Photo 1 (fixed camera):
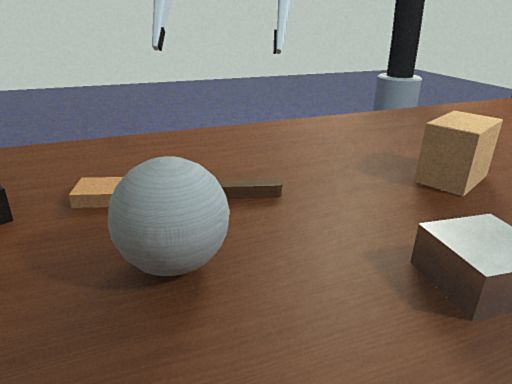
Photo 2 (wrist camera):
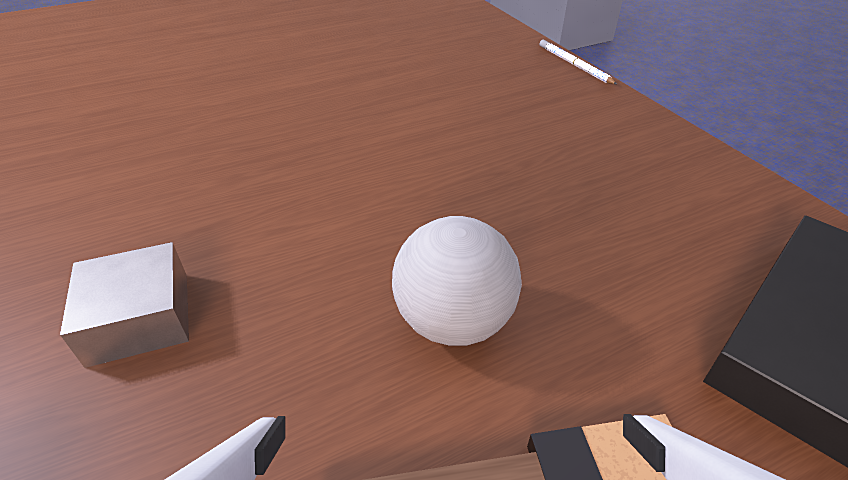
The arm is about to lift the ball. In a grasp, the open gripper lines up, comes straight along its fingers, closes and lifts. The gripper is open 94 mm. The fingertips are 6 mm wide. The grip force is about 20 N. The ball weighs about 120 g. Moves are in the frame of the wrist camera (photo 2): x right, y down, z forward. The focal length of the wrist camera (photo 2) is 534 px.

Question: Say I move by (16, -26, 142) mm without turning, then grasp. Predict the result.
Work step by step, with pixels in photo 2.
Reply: Open fingertips: (382, 288) and (555, 288)
Their height above the table: 44 mm
Way in: clear.
The fingers overlap it by 22 mm from their tips.
Width at the pads: 64 mm
Once gripped, the pads press on it about 20° from head-on.
Weight: about 120 g
Center of mass: (456, 280)
The pads can hold that.
Answer: It's held firmly, and lifts cleanly.
